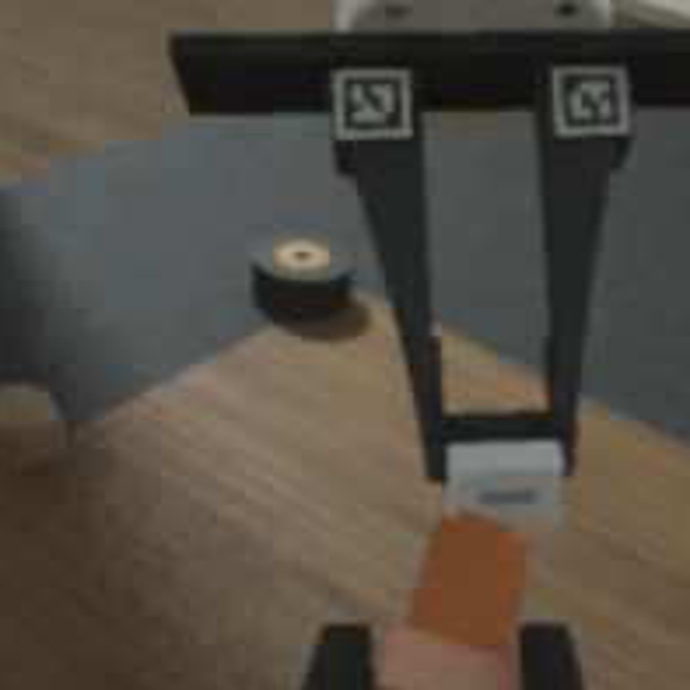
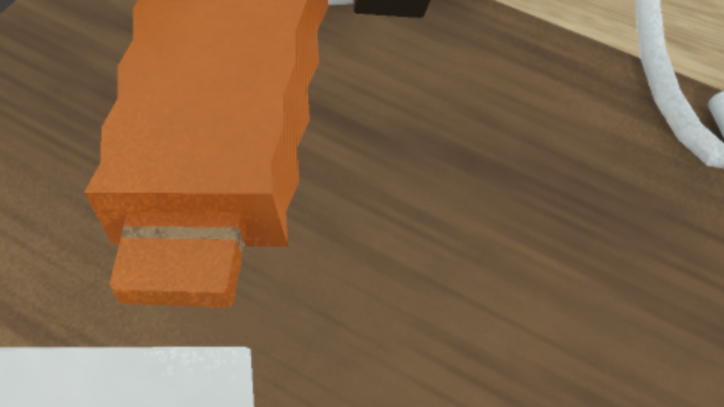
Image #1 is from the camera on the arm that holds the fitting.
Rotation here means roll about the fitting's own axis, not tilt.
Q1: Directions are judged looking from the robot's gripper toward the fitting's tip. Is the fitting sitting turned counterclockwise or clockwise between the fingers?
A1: Clockwise

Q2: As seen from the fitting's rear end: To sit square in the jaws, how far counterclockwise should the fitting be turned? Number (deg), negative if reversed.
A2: 18

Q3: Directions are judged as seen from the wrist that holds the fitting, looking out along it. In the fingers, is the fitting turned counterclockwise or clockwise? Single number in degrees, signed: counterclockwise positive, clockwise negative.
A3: -18

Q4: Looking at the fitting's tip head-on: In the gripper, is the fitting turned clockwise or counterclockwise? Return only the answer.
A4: Counterclockwise

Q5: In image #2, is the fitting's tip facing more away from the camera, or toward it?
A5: Toward
